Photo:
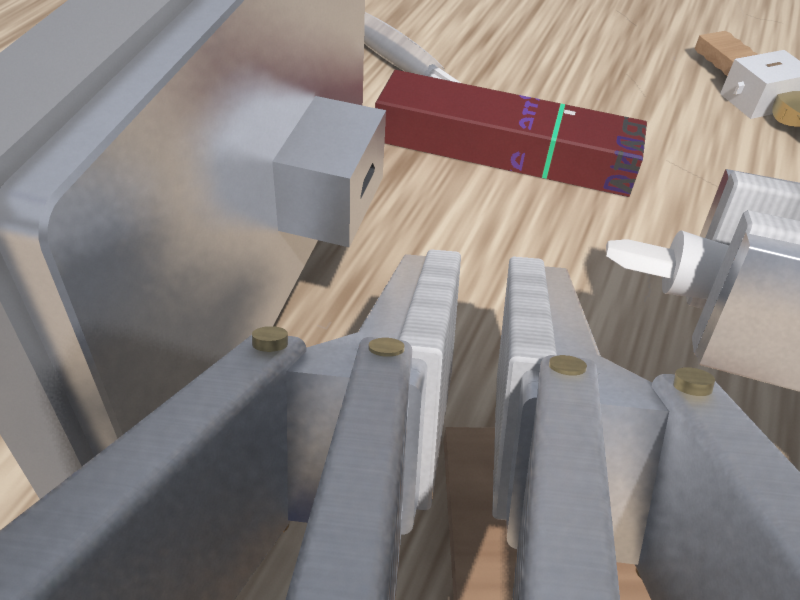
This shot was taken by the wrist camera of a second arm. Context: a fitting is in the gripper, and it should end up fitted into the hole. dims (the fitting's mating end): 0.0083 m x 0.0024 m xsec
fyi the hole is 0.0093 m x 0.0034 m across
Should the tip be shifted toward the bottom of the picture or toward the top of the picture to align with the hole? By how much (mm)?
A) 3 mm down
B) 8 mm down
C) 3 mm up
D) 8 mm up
C
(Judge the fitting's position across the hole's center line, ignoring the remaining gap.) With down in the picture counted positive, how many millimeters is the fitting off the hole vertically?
3 mm
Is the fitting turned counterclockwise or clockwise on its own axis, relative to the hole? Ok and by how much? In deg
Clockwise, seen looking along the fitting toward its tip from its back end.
clockwise, 14°
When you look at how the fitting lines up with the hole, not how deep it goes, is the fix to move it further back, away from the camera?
Yes
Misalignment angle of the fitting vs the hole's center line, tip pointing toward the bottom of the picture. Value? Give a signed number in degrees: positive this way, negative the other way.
0
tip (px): [607, 247]
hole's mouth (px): [367, 178]
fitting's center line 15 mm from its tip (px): [692, 266]
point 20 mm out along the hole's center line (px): [470, 200]
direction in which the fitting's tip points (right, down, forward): [-0.97, -0.23, 0.11]
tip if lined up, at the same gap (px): [608, 231]
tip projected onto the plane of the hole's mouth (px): [359, 192]
